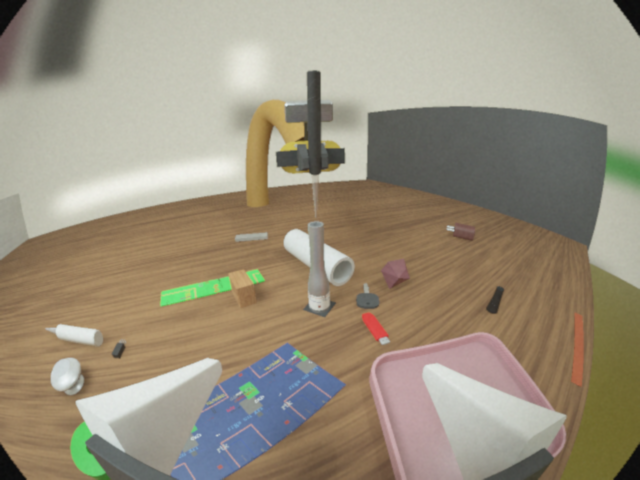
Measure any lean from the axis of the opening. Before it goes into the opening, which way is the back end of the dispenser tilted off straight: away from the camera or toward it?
The back end is tilted 9.9° toward the camera.
